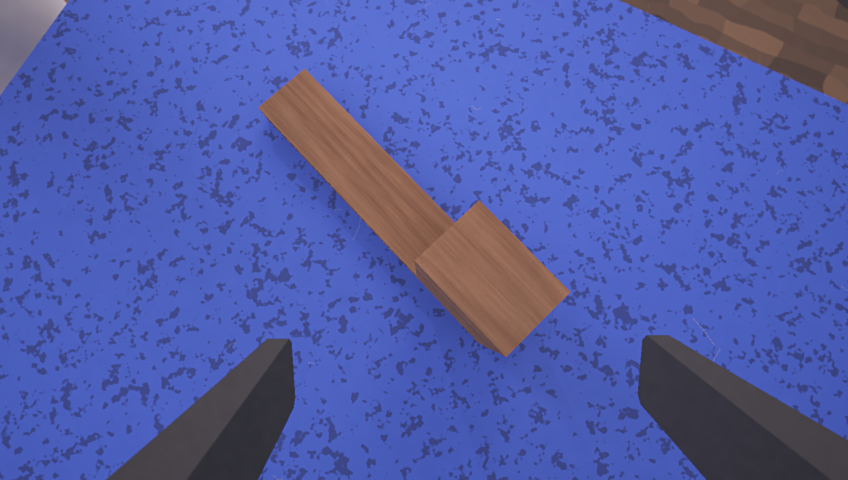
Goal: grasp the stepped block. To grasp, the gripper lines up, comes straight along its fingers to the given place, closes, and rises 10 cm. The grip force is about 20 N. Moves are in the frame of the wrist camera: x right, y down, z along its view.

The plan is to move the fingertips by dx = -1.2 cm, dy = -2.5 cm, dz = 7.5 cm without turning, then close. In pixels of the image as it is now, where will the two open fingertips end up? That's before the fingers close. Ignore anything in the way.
[317, 250] and [516, 249]

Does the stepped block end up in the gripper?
No.

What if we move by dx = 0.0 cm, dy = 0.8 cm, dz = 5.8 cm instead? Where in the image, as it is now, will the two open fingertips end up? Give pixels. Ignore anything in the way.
[341, 344] and [561, 342]

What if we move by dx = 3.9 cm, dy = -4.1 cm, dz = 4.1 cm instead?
[455, 201] and [700, 199]

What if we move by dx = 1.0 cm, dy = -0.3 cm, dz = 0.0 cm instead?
[340, 357] and [686, 354]
